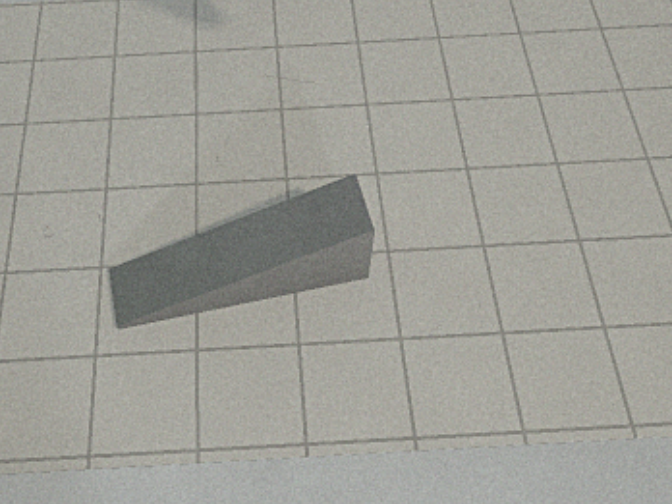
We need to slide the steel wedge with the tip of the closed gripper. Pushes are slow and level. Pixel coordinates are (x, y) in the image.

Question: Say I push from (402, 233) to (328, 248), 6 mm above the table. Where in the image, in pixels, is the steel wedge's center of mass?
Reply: (272, 252)

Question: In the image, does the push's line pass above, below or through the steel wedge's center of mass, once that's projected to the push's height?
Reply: Through it

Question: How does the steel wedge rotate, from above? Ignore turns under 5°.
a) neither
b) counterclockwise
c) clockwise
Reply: a
